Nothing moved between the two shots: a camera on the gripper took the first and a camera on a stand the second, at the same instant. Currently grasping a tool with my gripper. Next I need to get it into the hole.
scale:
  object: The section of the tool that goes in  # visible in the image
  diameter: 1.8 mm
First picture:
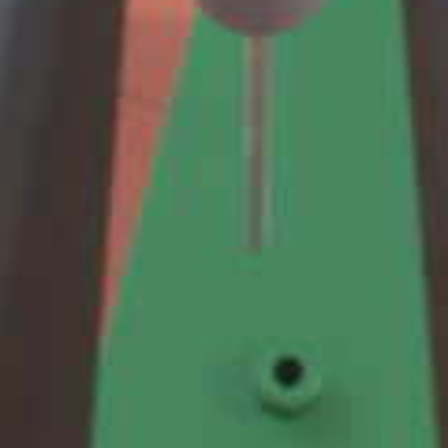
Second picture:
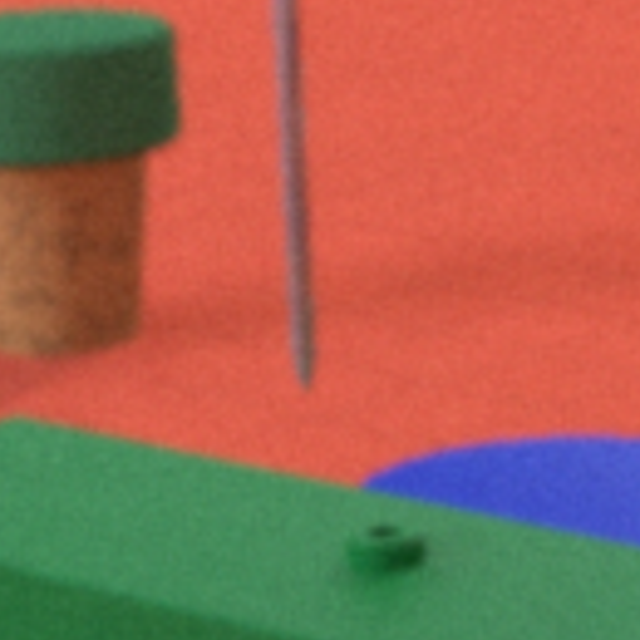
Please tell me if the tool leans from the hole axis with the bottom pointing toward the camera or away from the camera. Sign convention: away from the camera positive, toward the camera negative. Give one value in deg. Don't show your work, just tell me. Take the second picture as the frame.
-0.2
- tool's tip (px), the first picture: (256, 256)
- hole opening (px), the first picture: (288, 371)
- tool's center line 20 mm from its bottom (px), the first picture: (258, 126)
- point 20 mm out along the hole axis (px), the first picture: (290, 252)
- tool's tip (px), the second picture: (306, 394)
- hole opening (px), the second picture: (385, 532)
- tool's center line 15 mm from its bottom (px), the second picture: (295, 190)
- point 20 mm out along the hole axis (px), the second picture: (371, 268)
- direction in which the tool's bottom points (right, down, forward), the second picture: [0.02, 0.92, 0.38]
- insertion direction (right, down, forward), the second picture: [0.02, 0.92, 0.39]
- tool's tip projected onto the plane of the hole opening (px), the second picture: (315, 535)
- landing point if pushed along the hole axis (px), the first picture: (256, 320)

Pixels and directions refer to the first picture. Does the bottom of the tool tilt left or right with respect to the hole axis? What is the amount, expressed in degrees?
left, 0.4°

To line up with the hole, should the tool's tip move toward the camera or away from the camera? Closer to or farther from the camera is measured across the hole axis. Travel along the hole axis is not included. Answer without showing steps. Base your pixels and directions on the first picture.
toward

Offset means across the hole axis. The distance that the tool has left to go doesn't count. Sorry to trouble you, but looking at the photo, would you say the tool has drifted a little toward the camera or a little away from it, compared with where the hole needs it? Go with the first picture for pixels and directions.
away
